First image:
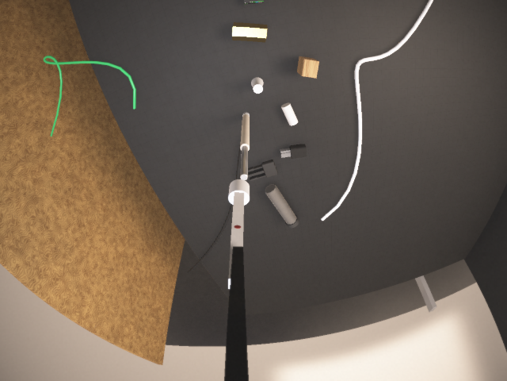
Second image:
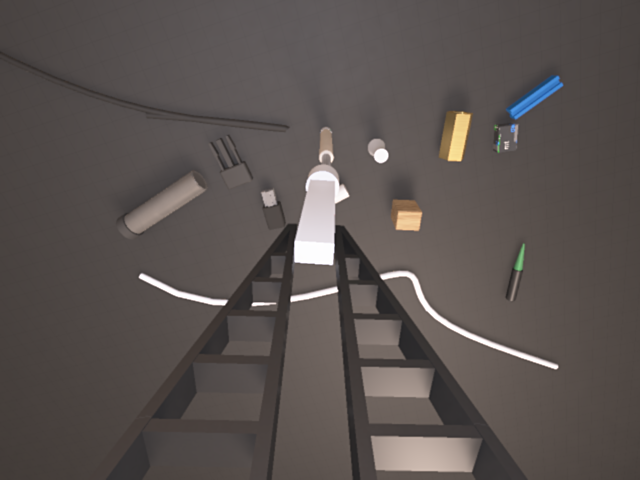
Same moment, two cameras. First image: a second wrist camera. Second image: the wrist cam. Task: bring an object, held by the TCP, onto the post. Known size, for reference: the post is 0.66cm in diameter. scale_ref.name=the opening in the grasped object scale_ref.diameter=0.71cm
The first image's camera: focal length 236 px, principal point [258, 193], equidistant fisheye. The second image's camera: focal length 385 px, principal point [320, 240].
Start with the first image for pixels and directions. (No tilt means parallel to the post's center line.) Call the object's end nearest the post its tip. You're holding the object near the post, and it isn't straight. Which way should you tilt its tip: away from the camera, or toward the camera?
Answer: away
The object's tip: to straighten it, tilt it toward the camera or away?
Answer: Away, by 2°.
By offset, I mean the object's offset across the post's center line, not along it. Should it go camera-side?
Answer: Yes.
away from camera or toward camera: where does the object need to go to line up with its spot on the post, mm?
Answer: toward camera, 1.9 mm
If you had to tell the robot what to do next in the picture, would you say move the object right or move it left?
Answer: I'd say move it right.
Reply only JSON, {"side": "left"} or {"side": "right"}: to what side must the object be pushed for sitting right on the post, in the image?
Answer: {"side": "right"}
